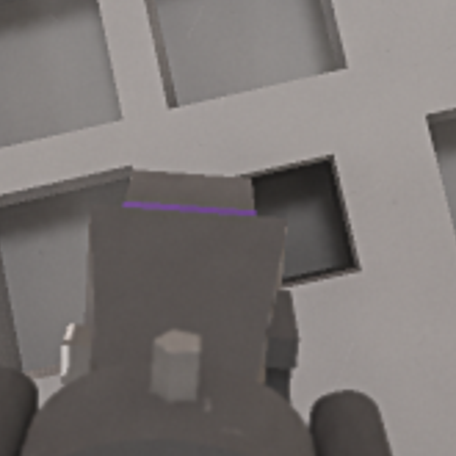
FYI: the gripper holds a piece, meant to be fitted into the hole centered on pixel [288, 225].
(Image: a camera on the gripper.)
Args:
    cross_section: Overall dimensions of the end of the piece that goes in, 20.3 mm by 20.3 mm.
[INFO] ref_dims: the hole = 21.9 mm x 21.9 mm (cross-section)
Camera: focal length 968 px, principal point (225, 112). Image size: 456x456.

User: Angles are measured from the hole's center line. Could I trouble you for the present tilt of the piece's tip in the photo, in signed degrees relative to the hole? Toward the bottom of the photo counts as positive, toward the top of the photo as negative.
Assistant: -22°
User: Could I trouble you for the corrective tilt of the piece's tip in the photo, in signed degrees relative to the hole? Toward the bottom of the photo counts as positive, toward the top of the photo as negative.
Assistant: +22°
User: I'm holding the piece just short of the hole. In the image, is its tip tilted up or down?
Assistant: Up
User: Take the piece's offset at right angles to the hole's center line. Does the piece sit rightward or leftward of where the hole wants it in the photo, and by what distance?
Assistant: Leftward, 17.6 mm
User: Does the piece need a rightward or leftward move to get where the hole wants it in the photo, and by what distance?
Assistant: Rightward, 17.6 mm
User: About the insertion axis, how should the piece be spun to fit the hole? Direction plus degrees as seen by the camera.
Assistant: CCW 18°
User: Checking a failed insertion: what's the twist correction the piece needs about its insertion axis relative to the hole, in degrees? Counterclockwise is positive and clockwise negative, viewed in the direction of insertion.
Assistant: 18°
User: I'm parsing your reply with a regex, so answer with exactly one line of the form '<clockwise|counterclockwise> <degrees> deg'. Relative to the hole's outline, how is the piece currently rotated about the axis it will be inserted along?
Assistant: clockwise 18 deg
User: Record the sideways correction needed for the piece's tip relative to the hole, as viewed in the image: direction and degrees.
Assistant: Right, 4°
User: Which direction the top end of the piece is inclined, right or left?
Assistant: It is inclined to the right.
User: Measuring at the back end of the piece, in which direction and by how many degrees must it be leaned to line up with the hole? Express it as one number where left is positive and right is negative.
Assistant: +4°
